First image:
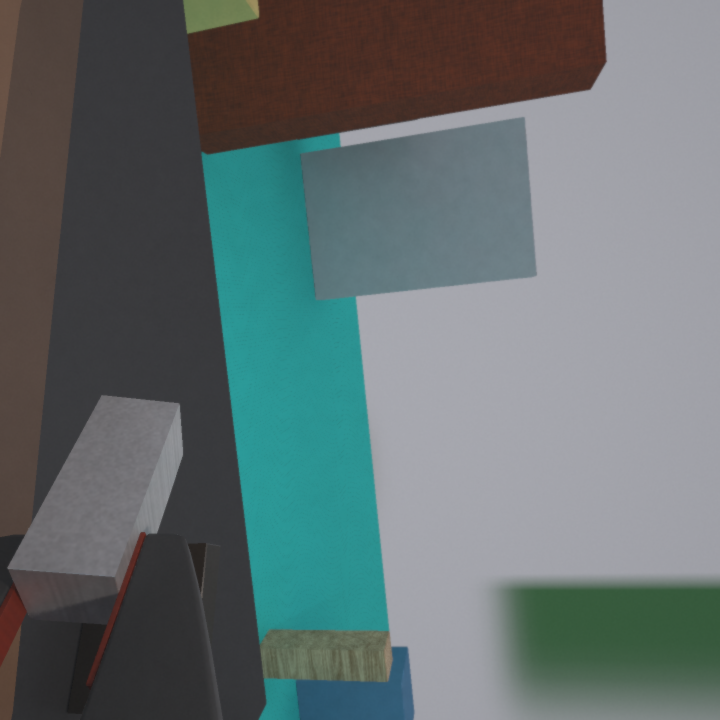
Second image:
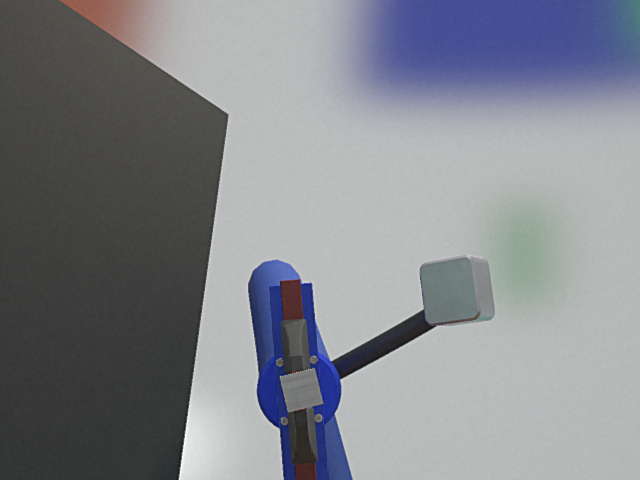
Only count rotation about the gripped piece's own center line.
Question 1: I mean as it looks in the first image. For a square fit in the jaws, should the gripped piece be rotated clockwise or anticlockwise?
Anticlockwise
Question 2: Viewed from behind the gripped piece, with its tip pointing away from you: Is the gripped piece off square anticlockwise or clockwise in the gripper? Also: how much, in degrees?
9° clockwise
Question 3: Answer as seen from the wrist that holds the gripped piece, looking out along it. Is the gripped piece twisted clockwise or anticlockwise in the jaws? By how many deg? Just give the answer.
9° clockwise
